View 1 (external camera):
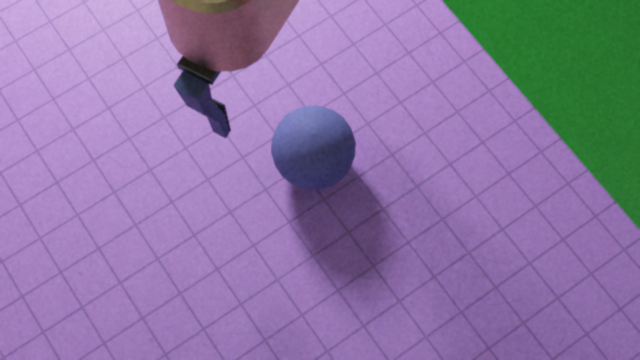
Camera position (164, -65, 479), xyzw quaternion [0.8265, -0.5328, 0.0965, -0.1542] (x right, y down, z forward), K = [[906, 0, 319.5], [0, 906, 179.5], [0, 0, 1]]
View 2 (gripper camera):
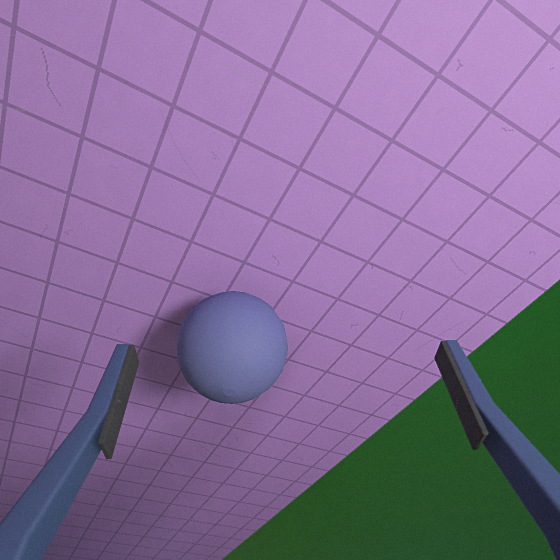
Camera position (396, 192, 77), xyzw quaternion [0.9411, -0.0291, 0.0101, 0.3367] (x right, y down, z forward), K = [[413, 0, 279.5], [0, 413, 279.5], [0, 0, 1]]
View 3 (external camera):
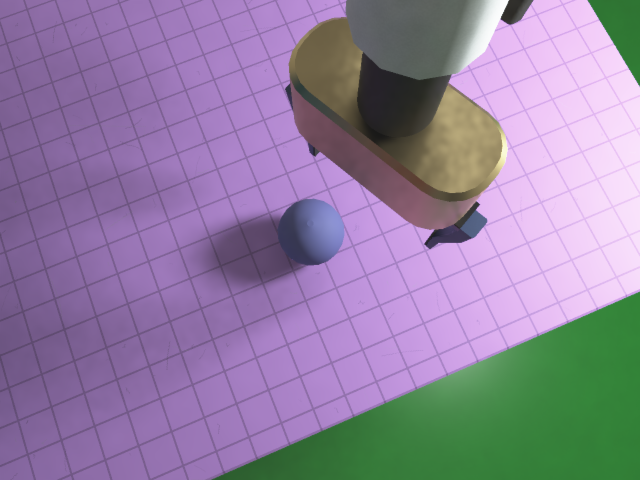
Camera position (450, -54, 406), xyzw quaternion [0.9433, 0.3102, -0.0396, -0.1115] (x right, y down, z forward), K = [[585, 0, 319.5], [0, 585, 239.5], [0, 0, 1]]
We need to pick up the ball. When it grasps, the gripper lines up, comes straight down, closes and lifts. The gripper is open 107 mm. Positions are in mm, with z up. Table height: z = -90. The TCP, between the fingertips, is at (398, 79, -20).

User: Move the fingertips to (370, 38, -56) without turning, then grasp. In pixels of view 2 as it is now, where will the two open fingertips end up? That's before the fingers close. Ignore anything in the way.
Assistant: (118, 355) and (340, 352)

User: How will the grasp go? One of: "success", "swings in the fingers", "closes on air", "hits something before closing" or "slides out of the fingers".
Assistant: success

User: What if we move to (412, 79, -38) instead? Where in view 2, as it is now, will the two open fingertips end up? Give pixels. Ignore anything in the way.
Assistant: (185, 314) and (458, 312)

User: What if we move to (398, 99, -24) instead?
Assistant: (123, 302) and (444, 300)
